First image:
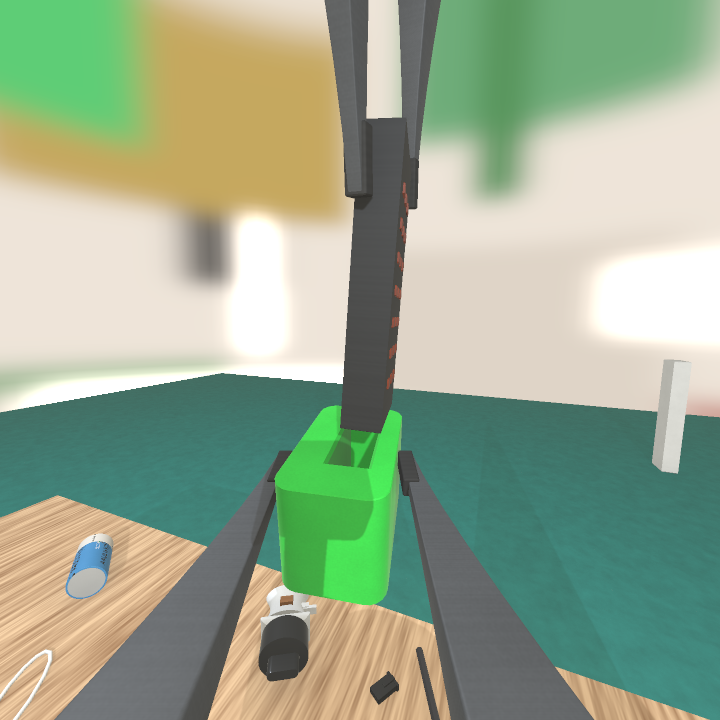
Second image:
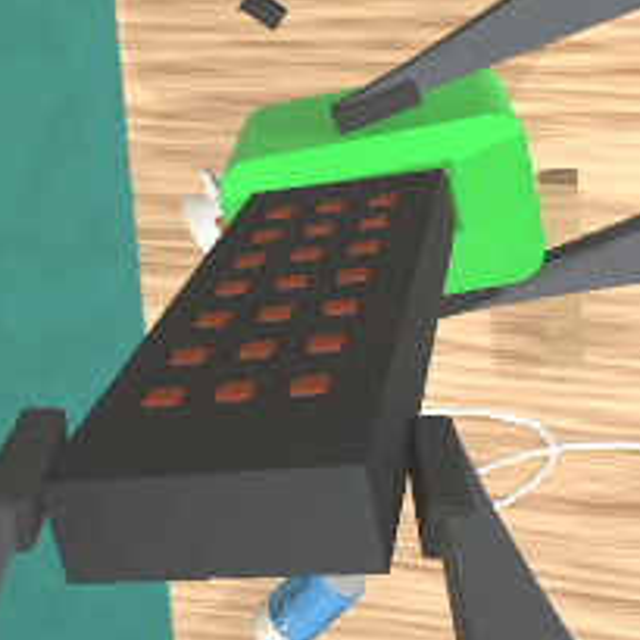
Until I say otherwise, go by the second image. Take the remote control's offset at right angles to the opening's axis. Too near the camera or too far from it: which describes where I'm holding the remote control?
Too near the camera.

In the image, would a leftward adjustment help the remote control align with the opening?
No

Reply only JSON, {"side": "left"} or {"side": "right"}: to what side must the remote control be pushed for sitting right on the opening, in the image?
{"side": "right"}

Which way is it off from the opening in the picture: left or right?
Left

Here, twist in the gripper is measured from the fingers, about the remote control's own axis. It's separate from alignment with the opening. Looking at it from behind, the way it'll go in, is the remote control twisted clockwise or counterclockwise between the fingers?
counterclockwise

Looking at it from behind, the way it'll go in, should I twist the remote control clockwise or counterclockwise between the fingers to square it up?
clockwise

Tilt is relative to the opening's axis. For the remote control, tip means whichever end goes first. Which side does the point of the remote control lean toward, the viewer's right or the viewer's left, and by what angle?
The viewer's right, 8.7°

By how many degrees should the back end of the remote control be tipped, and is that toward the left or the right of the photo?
8.7°, toward the right.

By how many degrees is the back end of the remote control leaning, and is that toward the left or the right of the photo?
8.7°, toward the left.
